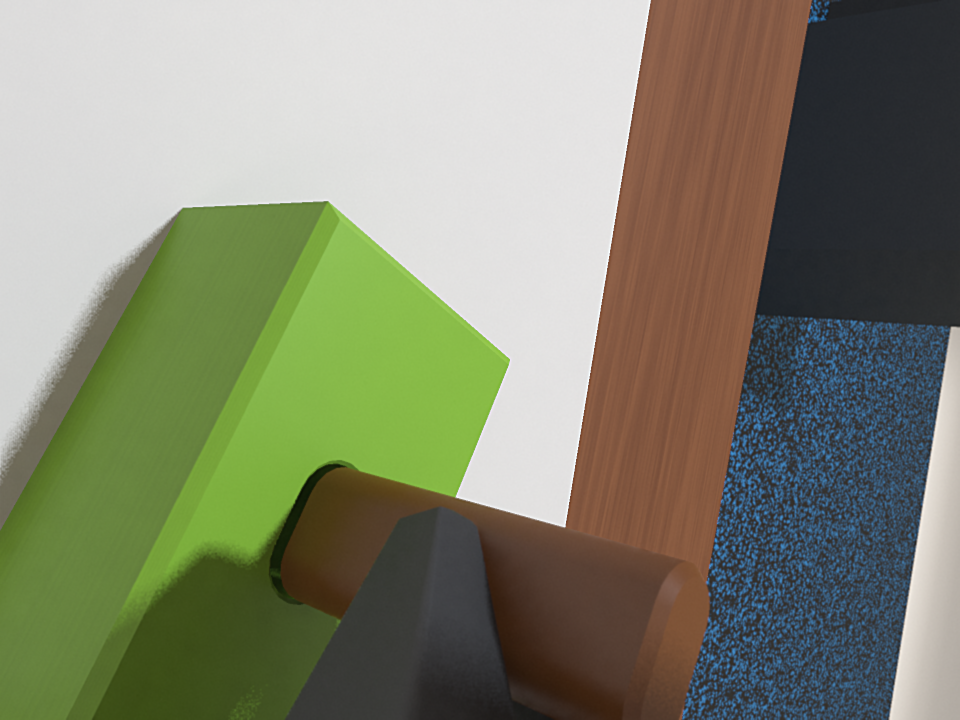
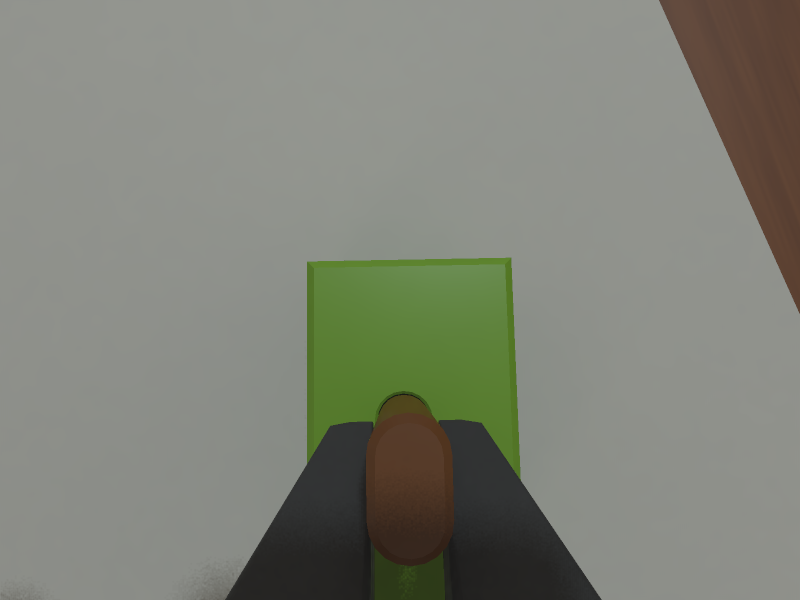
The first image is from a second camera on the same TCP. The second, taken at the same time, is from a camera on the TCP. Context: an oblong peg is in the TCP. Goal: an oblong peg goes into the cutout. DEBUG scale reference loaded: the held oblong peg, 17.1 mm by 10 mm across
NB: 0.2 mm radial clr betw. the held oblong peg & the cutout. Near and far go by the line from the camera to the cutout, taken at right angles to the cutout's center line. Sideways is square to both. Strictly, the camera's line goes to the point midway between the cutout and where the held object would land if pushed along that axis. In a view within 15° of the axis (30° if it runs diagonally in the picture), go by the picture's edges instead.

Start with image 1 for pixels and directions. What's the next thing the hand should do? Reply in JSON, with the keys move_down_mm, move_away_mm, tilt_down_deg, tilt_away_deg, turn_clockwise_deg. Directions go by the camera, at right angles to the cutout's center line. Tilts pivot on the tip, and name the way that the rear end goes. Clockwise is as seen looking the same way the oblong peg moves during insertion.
{"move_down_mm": 0.0, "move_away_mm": 0.0, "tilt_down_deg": 0, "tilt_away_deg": 0, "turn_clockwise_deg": 0}
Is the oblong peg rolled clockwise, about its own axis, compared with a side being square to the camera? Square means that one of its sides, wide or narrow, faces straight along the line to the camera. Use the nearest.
yes
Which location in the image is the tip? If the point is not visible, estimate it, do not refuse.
(321, 531)
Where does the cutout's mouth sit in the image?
(320, 531)
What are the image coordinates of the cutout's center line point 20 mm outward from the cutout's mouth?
(434, 573)
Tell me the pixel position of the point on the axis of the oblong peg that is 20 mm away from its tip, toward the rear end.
(435, 573)
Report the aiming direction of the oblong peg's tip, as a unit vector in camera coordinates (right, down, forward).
[-0.75, -0.09, 0.66]
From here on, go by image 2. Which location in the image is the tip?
(404, 438)
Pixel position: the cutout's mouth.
(404, 438)
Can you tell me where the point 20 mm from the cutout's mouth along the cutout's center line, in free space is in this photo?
(405, 453)
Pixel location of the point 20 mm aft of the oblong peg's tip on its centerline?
(405, 453)
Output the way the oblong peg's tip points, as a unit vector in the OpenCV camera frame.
[-0.01, 0.12, 0.99]
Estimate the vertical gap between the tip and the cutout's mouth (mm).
0.2
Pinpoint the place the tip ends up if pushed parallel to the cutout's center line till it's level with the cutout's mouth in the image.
(404, 438)
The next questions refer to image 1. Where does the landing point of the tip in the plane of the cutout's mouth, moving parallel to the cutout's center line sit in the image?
(320, 531)
